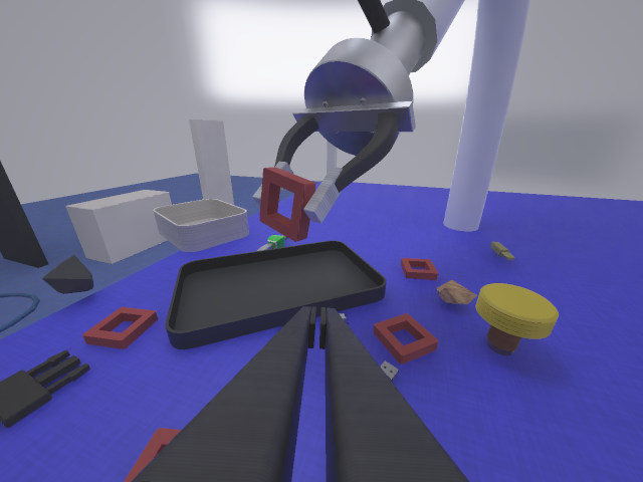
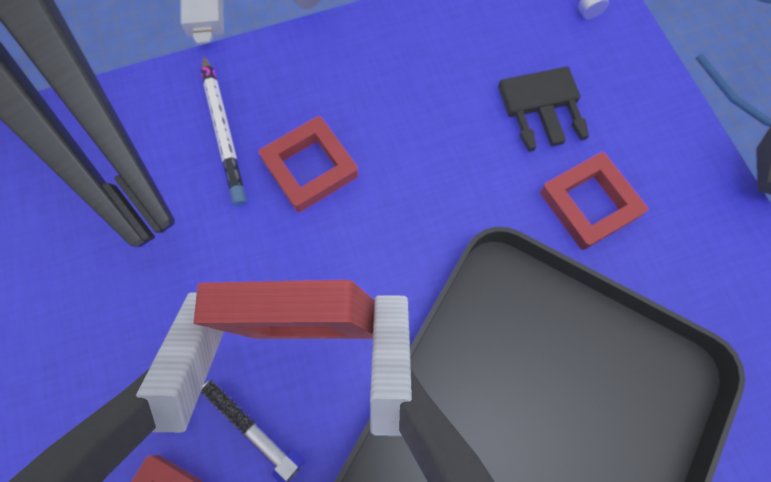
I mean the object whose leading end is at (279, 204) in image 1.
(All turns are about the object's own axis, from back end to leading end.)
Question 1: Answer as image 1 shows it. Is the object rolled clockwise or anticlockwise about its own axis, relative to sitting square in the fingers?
clockwise
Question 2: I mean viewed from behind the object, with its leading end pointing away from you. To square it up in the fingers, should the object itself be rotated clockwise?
yes
